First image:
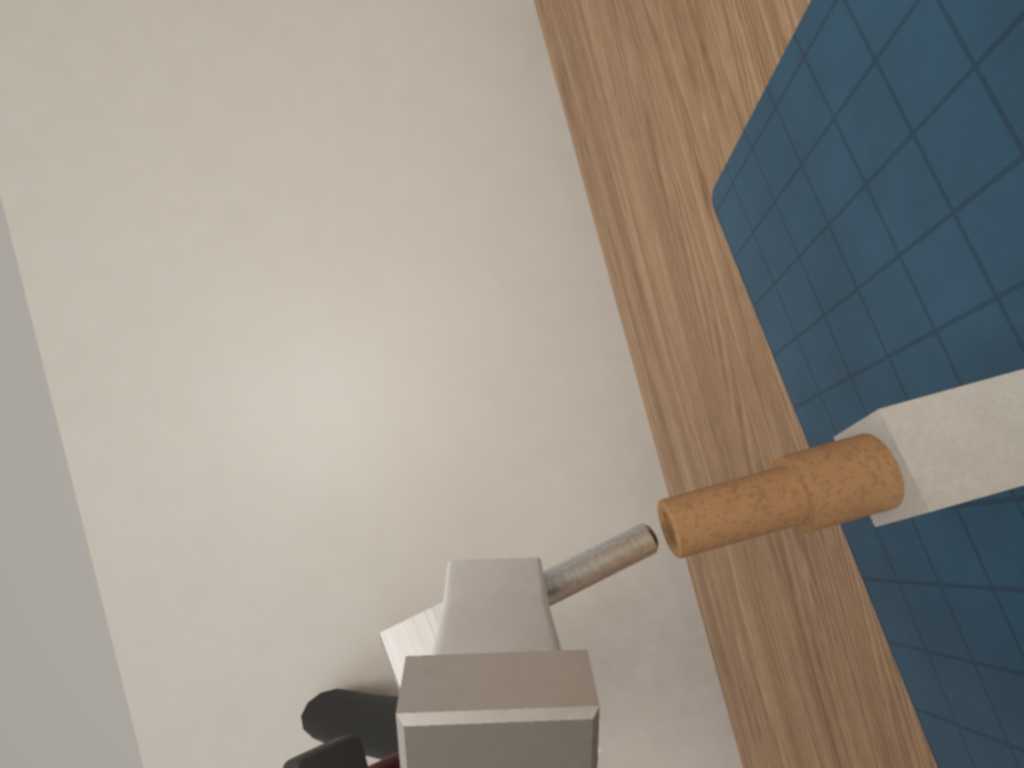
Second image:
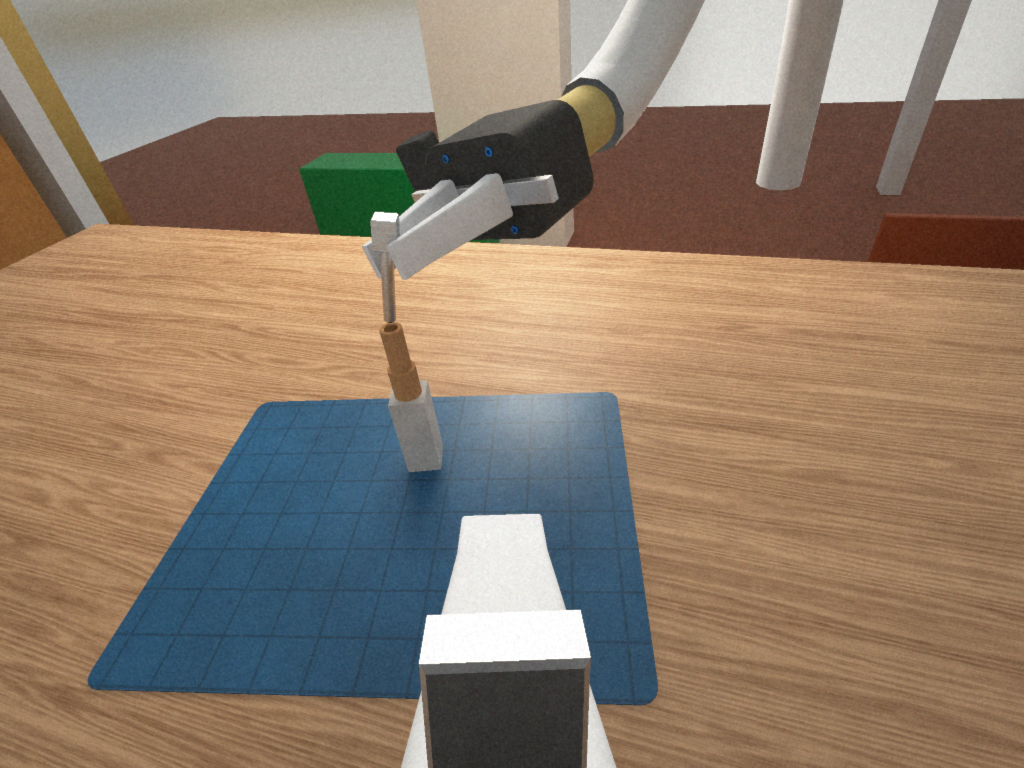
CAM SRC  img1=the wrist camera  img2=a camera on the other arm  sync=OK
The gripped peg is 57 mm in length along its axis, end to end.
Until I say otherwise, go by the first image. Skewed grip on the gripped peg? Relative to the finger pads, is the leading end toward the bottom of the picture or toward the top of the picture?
up
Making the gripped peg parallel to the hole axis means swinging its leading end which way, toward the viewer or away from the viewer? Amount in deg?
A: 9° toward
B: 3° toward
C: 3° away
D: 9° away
B
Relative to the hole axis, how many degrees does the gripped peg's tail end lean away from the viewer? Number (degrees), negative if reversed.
-3
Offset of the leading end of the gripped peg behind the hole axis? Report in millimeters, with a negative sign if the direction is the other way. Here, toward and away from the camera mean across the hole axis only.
-1
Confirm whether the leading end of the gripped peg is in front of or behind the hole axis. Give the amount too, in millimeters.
in front, 1 mm
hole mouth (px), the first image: (667, 529)
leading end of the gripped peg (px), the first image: (652, 535)
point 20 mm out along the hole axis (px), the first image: (576, 555)
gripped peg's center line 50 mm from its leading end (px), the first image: (430, 646)
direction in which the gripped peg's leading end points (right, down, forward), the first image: [0.90, -0.40, 0.15]
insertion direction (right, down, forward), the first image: [0.97, -0.26, 0.05]
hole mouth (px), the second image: (390, 327)
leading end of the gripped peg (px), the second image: (390, 320)
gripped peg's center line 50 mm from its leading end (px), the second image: (385, 231)
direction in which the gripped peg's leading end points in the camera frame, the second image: [-0.09, 0.81, 0.59]
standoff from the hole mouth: 4 mm
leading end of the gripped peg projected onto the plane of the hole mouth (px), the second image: (391, 326)
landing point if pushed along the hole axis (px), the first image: (669, 530)
